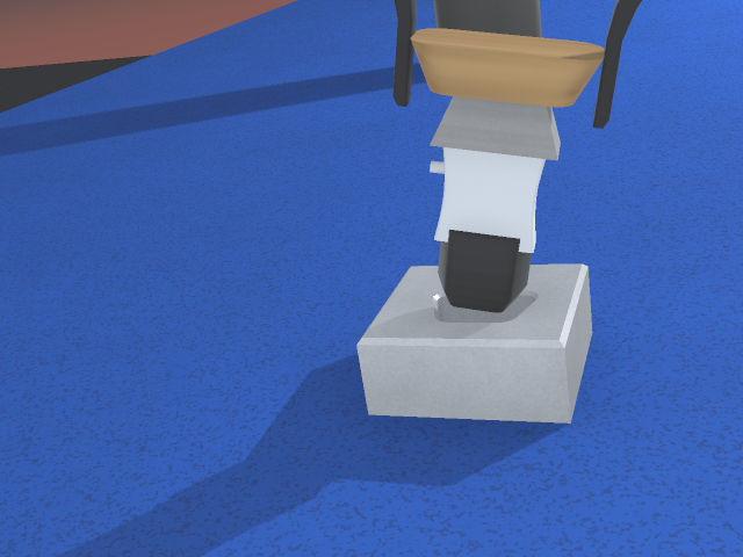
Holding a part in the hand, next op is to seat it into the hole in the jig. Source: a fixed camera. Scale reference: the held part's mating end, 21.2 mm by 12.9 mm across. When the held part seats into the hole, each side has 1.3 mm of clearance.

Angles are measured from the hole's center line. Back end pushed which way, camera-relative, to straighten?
Away from the camera.
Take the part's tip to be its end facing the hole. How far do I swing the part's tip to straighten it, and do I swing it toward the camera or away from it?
2°, toward the camera
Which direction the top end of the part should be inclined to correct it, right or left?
It should be inclined to the left.
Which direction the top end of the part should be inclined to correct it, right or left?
It should be inclined to the left.
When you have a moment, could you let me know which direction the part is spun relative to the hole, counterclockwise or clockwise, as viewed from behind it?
Counterclockwise
